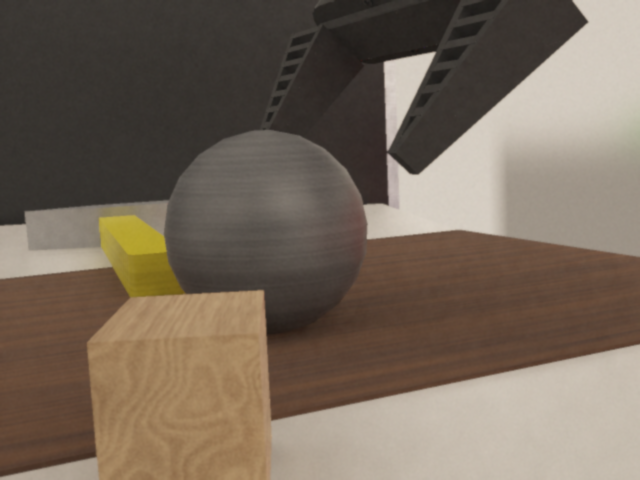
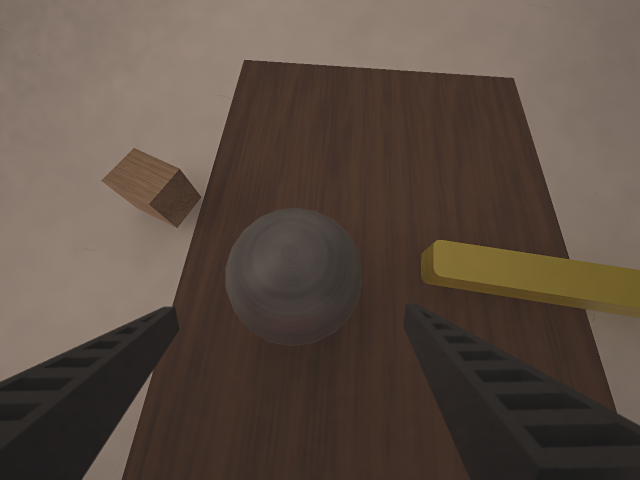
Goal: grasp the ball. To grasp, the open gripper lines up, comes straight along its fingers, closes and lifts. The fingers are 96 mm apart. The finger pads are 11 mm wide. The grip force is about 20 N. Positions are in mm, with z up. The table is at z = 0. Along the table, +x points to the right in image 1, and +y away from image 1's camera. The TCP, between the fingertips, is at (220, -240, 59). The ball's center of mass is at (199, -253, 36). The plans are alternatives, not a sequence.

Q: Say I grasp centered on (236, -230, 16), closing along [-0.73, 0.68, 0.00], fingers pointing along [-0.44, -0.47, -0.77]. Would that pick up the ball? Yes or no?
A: No

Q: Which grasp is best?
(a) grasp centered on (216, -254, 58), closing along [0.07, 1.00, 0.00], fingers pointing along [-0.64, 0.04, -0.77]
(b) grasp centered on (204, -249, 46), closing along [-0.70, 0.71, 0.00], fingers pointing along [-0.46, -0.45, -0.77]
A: (b)

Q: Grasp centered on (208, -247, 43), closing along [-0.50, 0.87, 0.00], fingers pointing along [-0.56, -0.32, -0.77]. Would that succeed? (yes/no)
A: yes

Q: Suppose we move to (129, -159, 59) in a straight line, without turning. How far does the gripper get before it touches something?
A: About 27 mm

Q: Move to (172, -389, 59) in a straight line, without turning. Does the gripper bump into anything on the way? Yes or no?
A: Yes
